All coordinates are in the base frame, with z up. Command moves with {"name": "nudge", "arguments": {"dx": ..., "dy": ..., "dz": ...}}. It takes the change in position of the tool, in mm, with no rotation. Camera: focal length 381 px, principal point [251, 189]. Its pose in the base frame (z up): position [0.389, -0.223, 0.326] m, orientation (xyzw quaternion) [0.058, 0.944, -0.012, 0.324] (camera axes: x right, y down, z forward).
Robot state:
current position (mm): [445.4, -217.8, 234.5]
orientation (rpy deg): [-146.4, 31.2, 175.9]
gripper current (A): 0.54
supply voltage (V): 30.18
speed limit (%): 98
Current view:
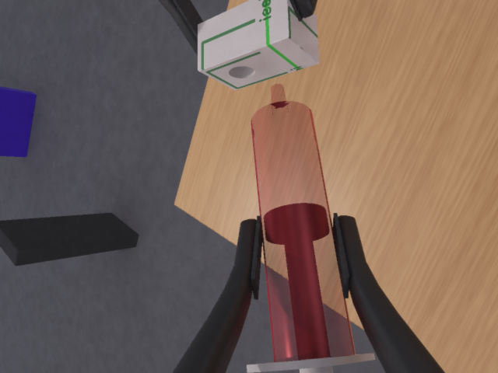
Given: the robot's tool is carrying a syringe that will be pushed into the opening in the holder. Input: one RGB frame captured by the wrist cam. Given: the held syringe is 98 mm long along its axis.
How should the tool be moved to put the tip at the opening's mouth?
{"name": "nudge", "arguments": {"dx": 11.4, "dy": -8.0, "dz": 3.1}}
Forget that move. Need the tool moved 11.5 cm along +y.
{"name": "nudge", "arguments": {"dx": 0.0, "dy": 115.0, "dz": 0.0}}
